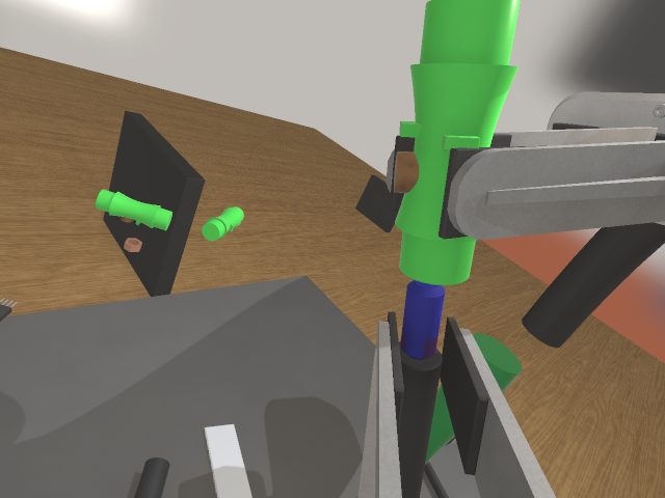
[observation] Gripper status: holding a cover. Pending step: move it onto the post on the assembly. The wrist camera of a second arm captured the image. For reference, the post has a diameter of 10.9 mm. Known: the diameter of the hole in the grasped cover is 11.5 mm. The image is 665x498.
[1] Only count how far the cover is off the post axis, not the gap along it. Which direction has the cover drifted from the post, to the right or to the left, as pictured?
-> It has drifted to the right.

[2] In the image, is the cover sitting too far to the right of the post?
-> Yes
